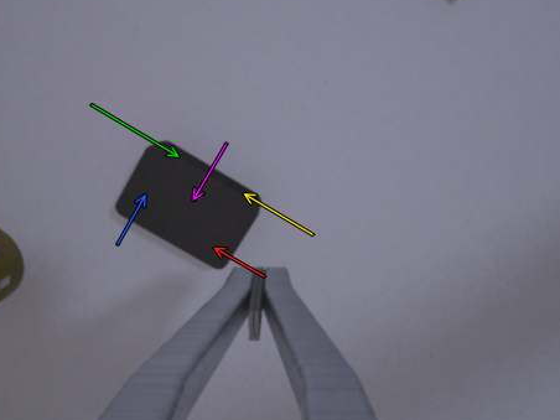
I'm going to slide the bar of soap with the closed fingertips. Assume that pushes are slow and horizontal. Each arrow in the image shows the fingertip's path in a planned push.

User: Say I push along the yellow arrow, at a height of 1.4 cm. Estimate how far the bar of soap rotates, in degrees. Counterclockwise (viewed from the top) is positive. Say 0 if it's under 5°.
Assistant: 16

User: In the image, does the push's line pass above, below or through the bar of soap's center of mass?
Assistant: Above it

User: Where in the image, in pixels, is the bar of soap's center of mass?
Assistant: [191, 204]

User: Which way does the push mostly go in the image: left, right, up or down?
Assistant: left

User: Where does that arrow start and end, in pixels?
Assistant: From [312, 234] to [244, 194]
